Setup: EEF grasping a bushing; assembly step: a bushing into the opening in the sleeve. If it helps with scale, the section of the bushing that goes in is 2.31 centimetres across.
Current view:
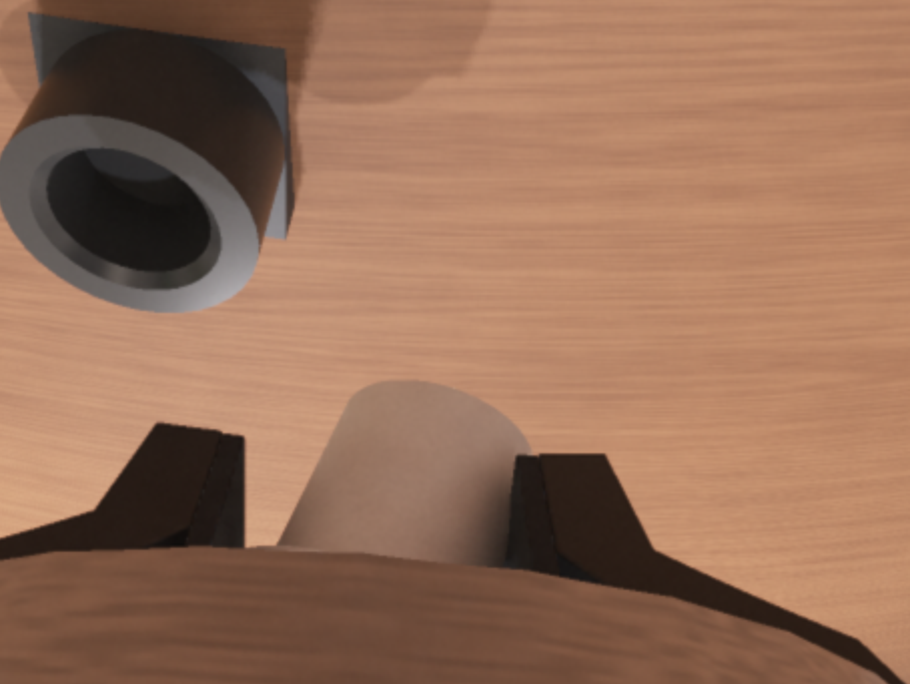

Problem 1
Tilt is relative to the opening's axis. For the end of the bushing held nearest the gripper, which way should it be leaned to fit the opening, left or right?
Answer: right
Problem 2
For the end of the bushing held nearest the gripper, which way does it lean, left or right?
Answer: left
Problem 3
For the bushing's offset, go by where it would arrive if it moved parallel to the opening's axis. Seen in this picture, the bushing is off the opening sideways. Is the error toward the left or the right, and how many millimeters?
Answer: Toward the right, 45.8 mm
